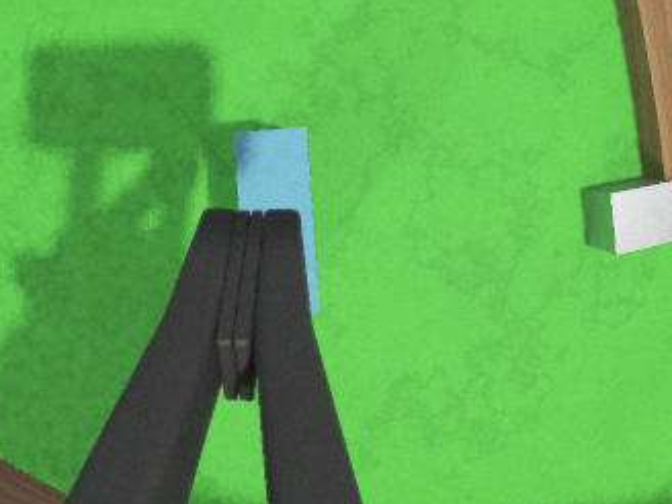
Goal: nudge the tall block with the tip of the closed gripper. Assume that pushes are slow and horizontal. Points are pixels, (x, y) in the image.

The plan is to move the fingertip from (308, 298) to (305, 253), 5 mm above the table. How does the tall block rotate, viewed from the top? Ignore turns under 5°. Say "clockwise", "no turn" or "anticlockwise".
no turn
